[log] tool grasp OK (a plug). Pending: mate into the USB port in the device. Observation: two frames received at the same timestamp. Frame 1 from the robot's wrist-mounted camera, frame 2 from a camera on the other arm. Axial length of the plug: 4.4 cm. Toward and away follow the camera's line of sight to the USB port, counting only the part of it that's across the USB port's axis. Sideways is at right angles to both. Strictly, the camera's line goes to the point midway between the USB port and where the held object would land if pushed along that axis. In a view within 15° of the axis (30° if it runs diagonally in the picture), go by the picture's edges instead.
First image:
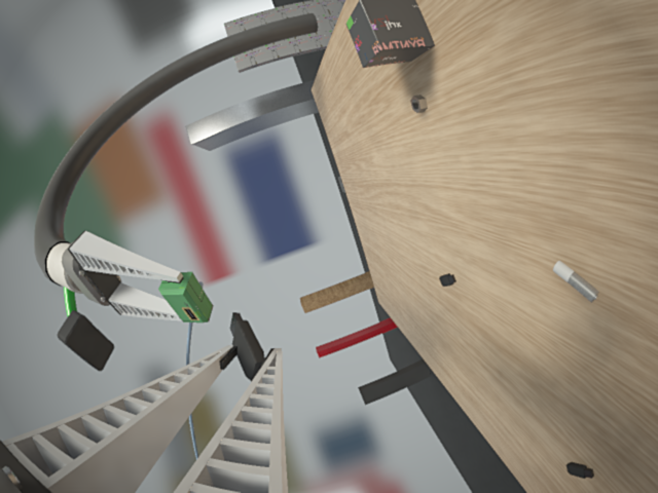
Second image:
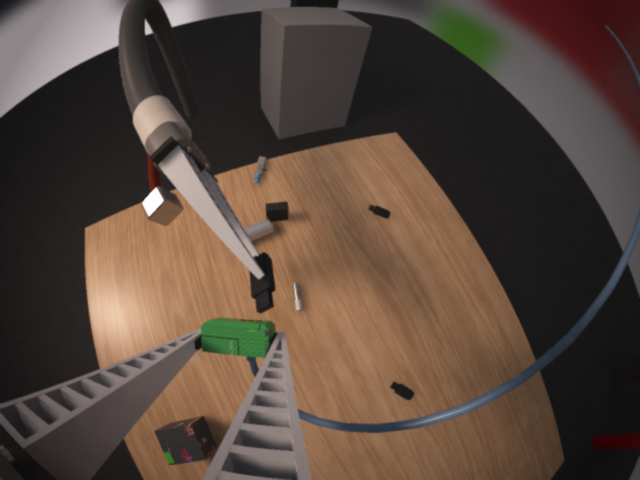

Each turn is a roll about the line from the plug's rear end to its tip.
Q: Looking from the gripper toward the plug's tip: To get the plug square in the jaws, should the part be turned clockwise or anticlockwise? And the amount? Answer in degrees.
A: 22° anticlockwise
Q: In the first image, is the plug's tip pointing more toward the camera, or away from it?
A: Away
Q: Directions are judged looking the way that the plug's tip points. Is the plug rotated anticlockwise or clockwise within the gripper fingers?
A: Clockwise
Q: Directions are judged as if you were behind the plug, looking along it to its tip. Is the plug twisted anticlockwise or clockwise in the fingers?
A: Clockwise
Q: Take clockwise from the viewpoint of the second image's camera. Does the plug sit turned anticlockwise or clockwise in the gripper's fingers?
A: Anticlockwise
